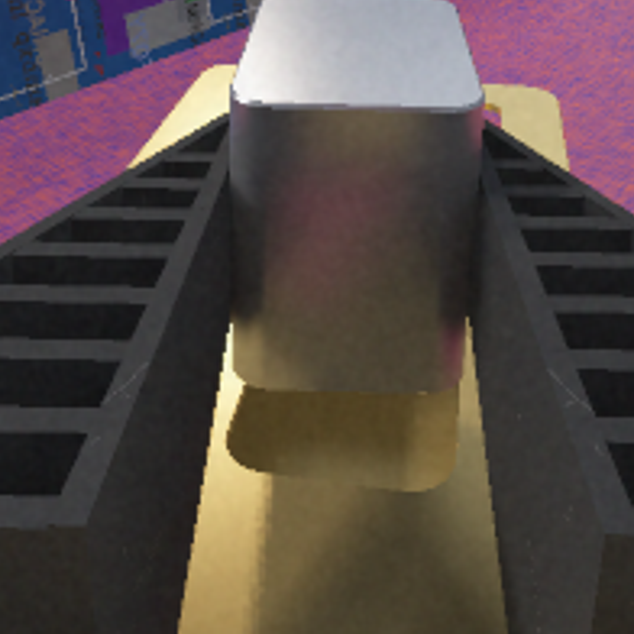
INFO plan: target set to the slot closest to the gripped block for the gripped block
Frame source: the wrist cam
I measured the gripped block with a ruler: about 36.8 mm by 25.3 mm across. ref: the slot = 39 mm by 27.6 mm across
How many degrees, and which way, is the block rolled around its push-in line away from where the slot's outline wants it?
7.6° counterclockwise.

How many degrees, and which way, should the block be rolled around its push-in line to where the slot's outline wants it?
7.6° clockwise.

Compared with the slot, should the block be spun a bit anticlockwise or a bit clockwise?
clockwise

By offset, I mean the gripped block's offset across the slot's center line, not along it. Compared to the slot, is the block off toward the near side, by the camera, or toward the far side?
Toward the near side, 4 mm.

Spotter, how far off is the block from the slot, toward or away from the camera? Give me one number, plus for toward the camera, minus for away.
+4 mm

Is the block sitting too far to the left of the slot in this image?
Yes
